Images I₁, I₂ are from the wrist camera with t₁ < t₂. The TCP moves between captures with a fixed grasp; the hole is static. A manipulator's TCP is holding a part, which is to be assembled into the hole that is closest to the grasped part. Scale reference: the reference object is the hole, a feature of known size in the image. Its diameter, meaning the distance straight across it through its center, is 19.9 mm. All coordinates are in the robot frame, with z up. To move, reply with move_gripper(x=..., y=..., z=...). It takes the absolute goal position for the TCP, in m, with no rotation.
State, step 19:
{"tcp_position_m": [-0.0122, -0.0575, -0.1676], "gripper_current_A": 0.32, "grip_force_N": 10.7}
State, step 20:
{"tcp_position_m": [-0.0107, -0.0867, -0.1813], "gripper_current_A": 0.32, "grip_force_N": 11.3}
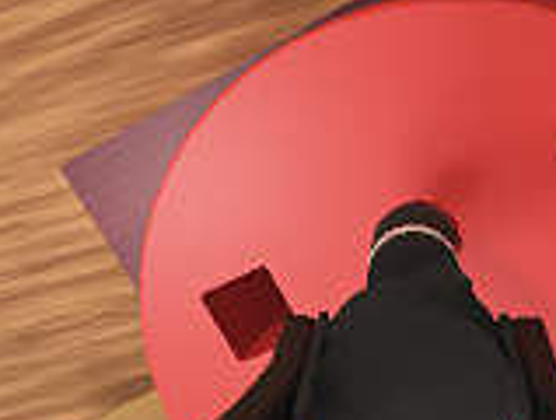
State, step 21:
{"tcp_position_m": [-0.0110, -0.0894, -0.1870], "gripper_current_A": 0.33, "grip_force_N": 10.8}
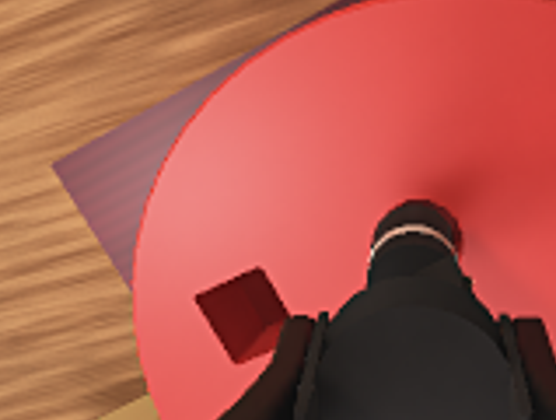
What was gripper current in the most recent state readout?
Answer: 0.33 A
